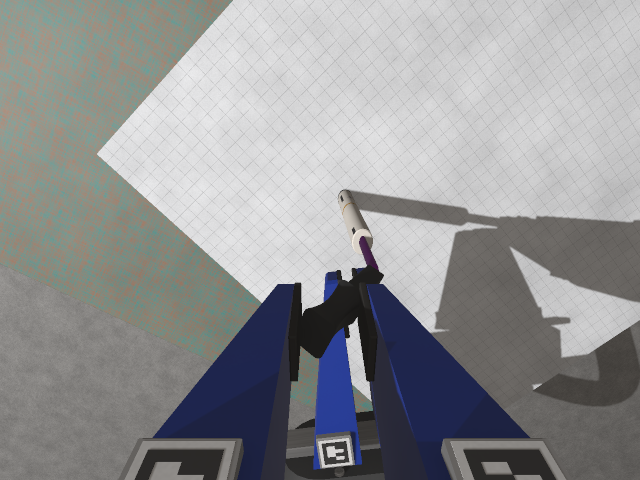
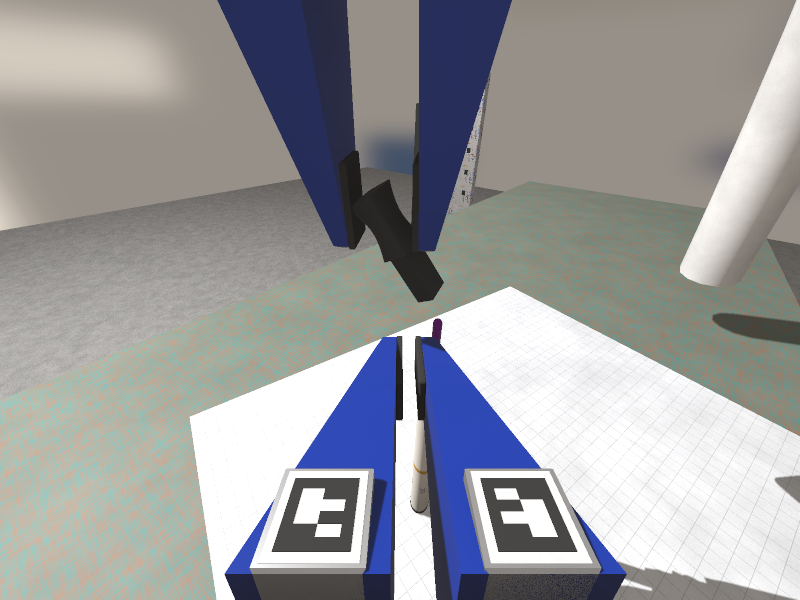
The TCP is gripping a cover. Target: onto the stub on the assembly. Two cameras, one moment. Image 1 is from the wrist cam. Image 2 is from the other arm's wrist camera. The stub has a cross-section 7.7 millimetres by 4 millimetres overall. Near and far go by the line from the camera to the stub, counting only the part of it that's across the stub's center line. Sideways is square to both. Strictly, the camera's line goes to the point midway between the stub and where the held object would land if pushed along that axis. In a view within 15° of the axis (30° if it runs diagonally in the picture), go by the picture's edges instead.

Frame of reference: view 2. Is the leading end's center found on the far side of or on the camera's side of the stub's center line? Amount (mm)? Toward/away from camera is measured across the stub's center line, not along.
2.4 mm to the far side
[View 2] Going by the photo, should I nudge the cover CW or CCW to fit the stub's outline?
Nudge it 24.2° CCW.
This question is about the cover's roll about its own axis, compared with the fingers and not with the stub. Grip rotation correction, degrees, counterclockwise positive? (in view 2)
+23.8°
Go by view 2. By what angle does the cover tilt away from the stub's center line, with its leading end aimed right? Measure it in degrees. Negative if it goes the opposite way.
32.8
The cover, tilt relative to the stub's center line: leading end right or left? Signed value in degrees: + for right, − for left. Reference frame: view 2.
32.8
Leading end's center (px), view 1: [371, 279]
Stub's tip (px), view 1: [374, 271]
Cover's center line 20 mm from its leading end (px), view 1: [349, 299]
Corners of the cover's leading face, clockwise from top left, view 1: [368, 263], [384, 274], [373, 294], [357, 283]
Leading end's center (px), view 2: [431, 292]
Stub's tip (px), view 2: [437, 323]
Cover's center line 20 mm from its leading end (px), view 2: [406, 253]
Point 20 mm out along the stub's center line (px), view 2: [442, 282]
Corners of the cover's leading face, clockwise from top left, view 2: [429, 285], [444, 282], [433, 300], [417, 303]
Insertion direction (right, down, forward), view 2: [-0.02, 0.85, 0.53]
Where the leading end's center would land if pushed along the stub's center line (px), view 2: [429, 319]
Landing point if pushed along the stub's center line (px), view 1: [366, 266]
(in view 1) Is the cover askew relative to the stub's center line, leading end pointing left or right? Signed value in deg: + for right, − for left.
30.7
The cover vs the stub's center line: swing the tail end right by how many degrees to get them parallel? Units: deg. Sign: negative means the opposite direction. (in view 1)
30.7
